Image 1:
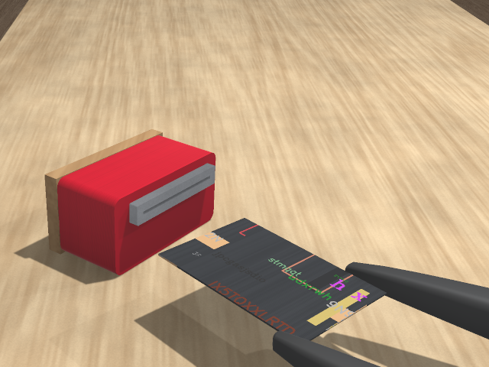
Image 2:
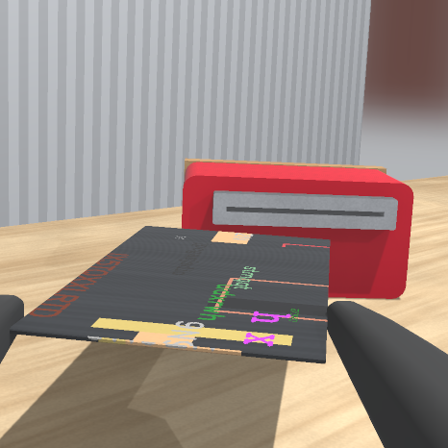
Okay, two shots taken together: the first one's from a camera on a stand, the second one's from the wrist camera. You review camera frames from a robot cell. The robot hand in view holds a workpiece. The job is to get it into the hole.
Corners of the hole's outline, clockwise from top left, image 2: (228, 206), (382, 212), (382, 216), (228, 211)
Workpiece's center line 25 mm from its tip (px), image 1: (240, 256)
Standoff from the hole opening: 35.3 mm
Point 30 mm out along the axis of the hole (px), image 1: (225, 211)
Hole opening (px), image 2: (306, 211)
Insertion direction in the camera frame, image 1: [-0.83, -0.28, 0.48]
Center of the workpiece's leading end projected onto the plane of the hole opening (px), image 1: (145, 212)
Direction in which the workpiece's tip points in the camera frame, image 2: [0.12, -0.15, 0.98]
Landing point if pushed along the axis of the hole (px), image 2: (230, 210)
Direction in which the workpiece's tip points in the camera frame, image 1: [-0.71, -0.34, 0.62]
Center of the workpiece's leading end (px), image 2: (236, 233)
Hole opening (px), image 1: (178, 194)
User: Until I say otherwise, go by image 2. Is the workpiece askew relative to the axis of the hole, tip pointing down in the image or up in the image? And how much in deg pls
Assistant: 0°
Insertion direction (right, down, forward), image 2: [-0.08, -0.16, 0.98]
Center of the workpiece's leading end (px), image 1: (203, 235)
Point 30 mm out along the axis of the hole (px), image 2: (321, 231)
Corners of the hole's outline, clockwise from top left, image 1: (144, 211), (209, 175), (209, 178), (144, 214)
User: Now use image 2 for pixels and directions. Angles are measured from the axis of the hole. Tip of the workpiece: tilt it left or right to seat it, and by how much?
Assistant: Left by 11°
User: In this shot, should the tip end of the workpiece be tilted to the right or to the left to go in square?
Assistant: It should be tilted to the left.
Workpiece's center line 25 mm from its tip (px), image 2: (222, 255)
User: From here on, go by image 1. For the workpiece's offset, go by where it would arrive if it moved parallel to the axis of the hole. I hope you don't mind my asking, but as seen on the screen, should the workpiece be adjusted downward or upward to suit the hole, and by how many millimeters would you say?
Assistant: Upward, 14.7 mm
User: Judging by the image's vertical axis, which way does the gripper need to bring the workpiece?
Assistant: Up
